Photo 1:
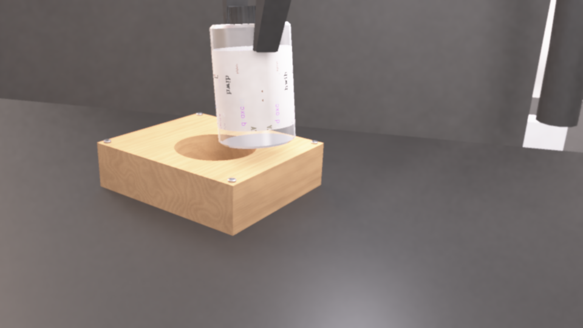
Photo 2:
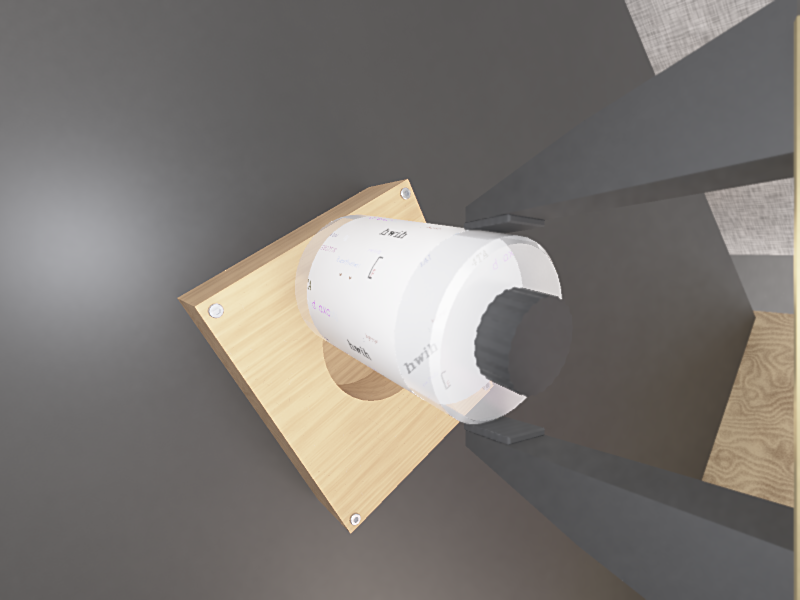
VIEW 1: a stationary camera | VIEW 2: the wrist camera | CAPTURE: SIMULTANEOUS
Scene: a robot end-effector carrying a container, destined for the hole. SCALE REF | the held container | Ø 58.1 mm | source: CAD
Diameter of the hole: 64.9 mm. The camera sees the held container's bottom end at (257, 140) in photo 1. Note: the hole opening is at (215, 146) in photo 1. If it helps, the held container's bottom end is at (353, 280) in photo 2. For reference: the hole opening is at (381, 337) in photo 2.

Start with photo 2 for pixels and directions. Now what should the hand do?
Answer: Tilt the container's tail end 6.9 degrees toward the top of the picture and 3.6 degrees to the near side, pivoting on its leading end. Shift the container 23.6 mm toward the bottom of the picture and 29.3 mm to the far side. Then push it straight in.

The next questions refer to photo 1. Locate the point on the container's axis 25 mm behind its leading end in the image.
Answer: (255, 107)

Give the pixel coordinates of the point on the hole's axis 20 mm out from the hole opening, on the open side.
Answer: (215, 122)

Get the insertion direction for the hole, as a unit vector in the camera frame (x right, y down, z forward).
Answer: [-0.04, 0.94, 0.35]

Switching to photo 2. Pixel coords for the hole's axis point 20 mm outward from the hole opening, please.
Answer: (405, 344)

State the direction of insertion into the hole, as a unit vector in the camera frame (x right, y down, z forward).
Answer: [-0.59, -0.09, 0.81]

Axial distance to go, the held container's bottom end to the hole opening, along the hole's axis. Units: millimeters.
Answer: 12.0 mm

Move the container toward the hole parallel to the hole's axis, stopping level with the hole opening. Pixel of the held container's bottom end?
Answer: (340, 279)

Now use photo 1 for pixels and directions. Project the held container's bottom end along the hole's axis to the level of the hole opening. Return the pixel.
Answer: (257, 155)

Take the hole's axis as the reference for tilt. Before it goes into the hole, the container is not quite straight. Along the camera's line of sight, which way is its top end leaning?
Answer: Away from the camera
